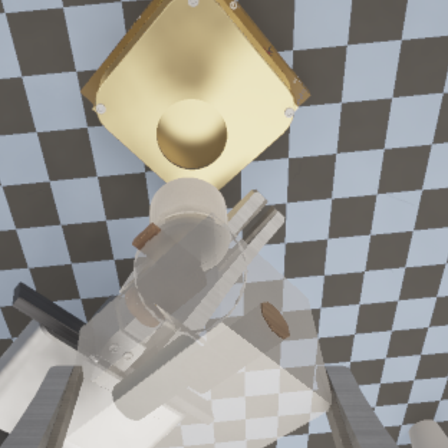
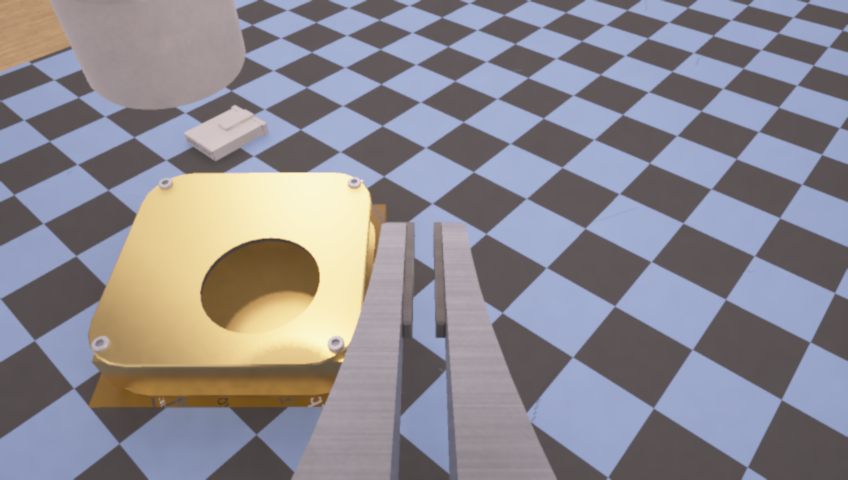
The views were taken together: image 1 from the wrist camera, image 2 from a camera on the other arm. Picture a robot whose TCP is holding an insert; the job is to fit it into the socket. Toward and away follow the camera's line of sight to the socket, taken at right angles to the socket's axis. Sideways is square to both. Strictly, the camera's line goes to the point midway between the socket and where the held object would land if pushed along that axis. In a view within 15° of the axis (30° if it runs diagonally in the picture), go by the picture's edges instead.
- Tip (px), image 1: (188, 211)
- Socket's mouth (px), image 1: (191, 136)
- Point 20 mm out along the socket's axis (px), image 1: (191, 158)
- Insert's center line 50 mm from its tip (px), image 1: (191, 301)
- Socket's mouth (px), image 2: (260, 282)
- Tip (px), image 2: (170, 66)
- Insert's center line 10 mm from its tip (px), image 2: (152, 13)
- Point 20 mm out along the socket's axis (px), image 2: (242, 232)
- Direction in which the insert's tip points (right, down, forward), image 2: [-0.01, 0.66, 0.75]
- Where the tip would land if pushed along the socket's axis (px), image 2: (252, 279)
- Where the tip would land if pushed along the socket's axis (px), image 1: (190, 130)

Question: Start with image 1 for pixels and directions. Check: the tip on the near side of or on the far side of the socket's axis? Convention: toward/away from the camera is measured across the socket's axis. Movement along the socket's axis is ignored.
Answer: Near side

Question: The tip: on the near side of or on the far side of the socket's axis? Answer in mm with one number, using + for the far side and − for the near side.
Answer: -2

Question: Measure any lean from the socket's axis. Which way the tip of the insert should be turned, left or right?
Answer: It should be turned to the right.

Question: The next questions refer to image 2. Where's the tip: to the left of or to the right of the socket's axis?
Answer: Left

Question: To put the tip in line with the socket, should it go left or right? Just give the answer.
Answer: Right
